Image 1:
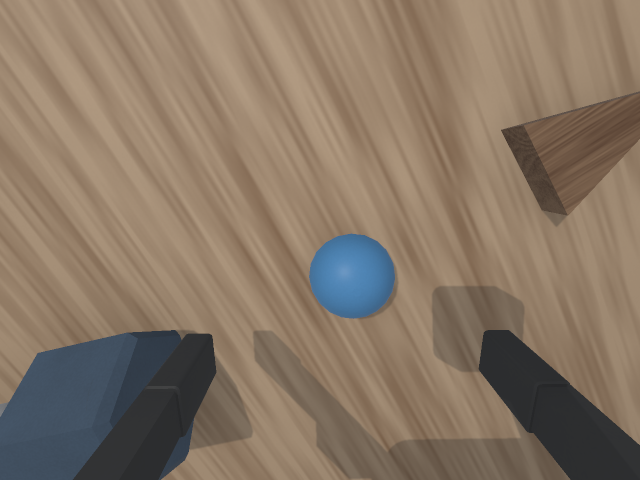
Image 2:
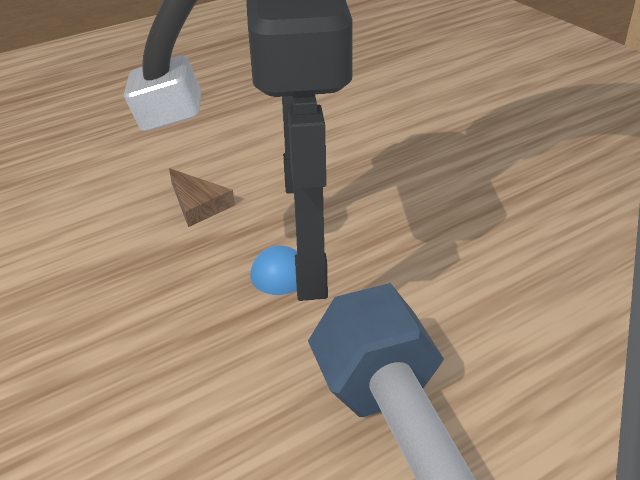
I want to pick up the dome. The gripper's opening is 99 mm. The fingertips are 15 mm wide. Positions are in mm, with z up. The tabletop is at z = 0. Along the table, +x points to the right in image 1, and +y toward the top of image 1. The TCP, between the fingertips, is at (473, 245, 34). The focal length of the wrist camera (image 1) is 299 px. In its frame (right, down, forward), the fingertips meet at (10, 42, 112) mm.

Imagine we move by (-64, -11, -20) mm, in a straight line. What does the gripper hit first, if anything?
The dumbbell
